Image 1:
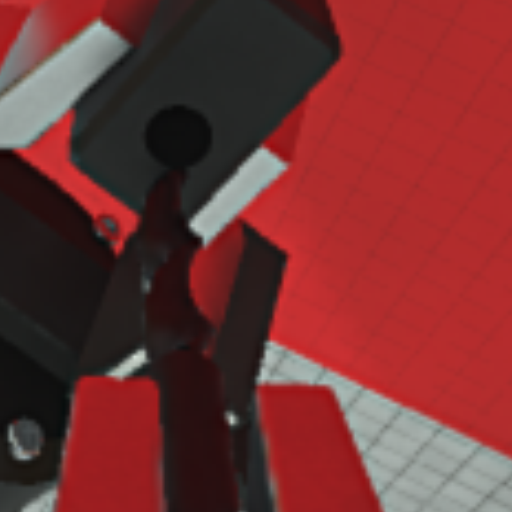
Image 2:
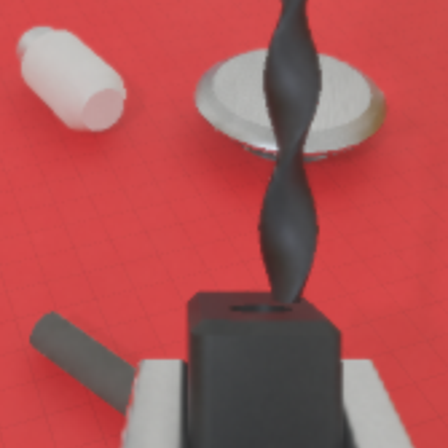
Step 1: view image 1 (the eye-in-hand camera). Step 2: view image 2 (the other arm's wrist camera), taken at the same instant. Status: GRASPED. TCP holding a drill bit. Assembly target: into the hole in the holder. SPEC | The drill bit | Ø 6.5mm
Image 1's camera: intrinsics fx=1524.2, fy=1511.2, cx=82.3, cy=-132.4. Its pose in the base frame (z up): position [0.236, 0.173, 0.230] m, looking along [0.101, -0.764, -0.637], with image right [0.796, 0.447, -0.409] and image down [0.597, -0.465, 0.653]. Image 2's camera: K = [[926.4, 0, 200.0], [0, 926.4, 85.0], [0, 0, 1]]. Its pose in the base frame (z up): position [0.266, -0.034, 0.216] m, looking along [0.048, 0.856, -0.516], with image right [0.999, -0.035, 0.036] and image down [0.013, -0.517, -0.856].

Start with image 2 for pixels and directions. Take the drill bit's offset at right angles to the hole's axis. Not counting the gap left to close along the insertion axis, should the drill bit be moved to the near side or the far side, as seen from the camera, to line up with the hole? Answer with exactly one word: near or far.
far
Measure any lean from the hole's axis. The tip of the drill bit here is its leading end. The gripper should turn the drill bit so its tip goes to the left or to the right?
So the tip goes to the right.
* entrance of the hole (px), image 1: (178, 137)
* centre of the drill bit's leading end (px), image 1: (165, 188)
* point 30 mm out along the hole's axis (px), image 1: (181, 277)
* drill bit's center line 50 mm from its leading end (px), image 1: (193, 488)
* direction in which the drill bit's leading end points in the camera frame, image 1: [0.01, -0.24, 0.97]
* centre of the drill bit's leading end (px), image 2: (286, 300)
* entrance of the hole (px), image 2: (260, 308)
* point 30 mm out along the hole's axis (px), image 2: (260, 43)
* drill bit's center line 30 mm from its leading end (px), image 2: (293, 24)
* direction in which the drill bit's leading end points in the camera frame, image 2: [-0.04, 0.99, -0.14]
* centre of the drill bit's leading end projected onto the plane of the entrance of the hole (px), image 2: (286, 314)
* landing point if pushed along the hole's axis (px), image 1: (165, 182)
